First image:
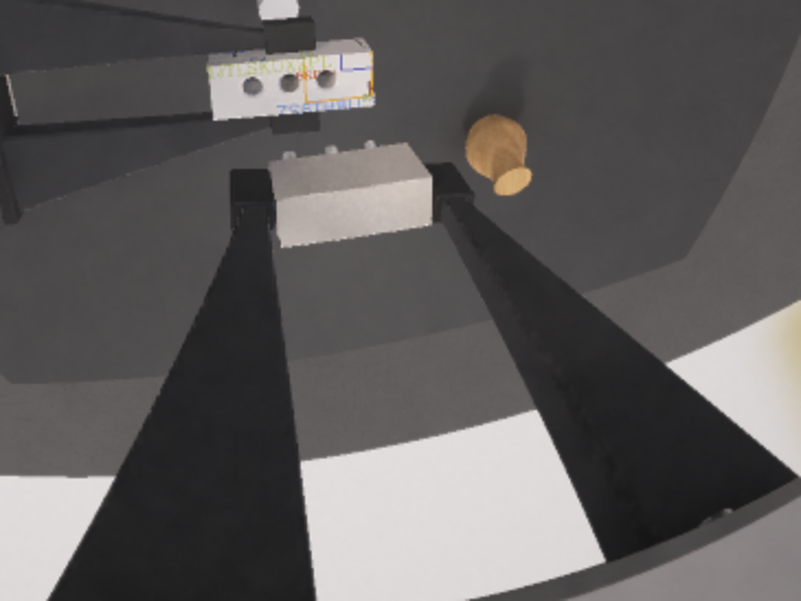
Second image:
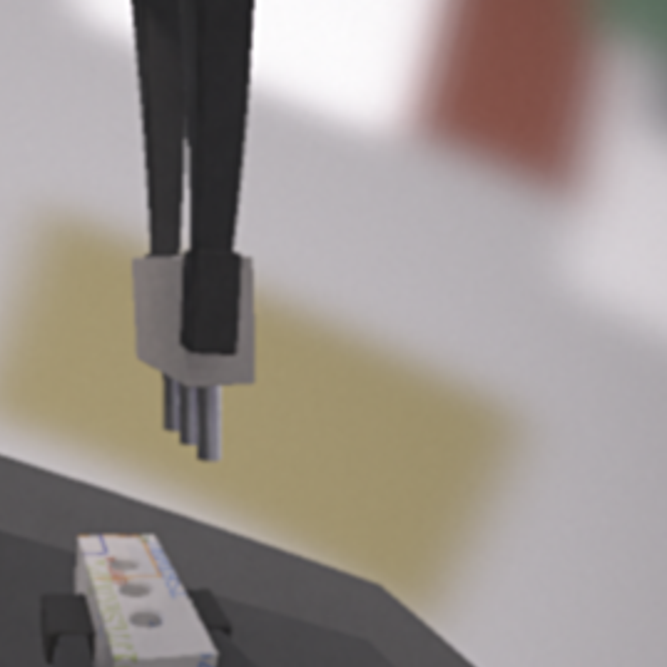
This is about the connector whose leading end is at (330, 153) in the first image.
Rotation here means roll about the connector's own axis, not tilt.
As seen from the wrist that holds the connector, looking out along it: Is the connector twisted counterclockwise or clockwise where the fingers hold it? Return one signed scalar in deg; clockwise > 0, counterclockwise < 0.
-7
